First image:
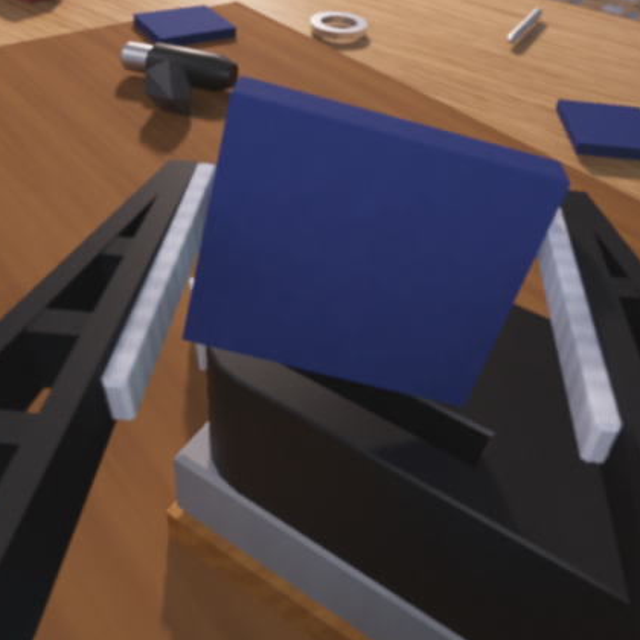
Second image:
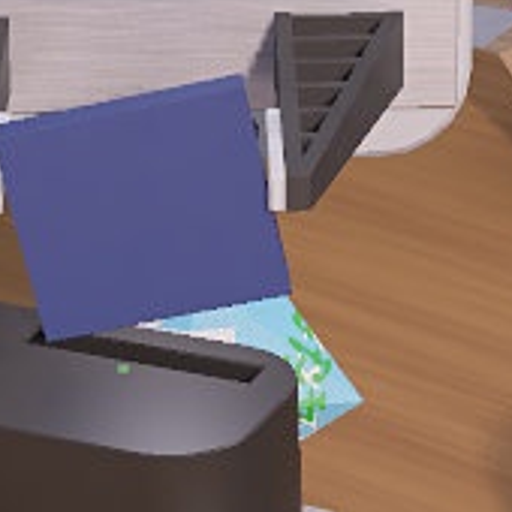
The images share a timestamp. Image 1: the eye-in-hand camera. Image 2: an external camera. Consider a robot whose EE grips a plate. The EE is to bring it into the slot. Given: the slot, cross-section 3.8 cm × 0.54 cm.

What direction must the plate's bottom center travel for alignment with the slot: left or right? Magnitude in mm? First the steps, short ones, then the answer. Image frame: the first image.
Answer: Bottom at x=326, y=361, slot at x=356, y=382
Gap along the axis ≈ 5.9 mm
Pushed straight in, it lands at x=323, y=391
Its miss has a component of 31.5 px left
Scale that way ≈ 7.25 px/mm
Offset = 31.5 / 7.25 = 4.3 mm
So: 4.3 mm right
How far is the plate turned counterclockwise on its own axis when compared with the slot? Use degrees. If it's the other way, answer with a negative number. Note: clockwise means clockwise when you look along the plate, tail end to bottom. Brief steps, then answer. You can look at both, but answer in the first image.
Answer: Across its bottom, its midline runs from x=186, y=327 to x=461, y=394
Matched to the slot, that would run from x=216, y=291 to x=452, y=442
So it's rolled about 26° counterclockwise
So: 26
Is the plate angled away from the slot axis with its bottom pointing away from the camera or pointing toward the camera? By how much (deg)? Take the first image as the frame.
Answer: 4° toward
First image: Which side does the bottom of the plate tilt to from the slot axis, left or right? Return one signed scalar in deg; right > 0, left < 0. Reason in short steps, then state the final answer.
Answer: Bottom at x=326, y=361
30 mm back along its center line: x=390, y=169
If it were straight, that would be at x=343, y=169
The difference has a component of 46.5 px right
At about 9.01 px/mm, that's 46.5 / 9.01 = 5.2 mm
Its tail end leans asin(5.2 / 30) = 10° that way, so its bottom points left
So: -10
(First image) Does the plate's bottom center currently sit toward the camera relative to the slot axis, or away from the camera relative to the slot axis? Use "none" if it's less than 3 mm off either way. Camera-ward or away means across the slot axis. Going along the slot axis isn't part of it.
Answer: none
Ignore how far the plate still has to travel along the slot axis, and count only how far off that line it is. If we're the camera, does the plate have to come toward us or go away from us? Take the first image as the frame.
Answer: away from us
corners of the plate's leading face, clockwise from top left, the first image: x=191, y=315, x=459, y=380, x=463, y=408, x=181, y=340
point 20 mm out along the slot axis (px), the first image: x=369, y=272
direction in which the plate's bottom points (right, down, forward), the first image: [-0.26, 0.86, 0.45]
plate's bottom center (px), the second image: x=168, y=311
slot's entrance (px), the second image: x=141, y=353
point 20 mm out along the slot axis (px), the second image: x=134, y=233
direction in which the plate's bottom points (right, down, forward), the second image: [0.26, 0.86, 0.44]
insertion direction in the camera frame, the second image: [0.09, 0.91, 0.41]
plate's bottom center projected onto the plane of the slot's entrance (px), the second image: x=170, y=346
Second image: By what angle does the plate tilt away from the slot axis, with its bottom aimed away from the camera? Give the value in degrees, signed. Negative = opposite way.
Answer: 4
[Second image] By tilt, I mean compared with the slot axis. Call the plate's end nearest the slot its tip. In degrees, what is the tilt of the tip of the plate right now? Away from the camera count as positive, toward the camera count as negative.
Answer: +4°
